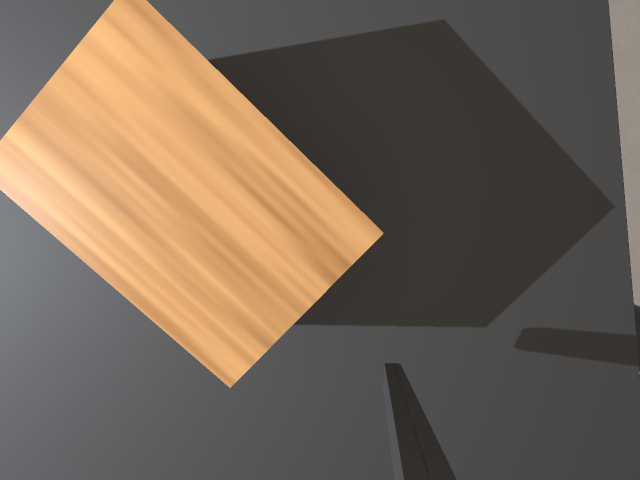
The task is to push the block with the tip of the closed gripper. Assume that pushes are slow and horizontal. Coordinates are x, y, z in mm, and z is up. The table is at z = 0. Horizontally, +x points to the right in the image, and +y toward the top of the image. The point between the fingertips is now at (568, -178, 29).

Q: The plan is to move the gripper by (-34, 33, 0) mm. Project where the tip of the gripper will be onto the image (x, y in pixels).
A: (286, 273)

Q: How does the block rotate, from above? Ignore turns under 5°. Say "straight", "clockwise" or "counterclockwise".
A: straight

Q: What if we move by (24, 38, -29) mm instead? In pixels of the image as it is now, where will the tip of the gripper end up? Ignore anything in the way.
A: (437, 245)
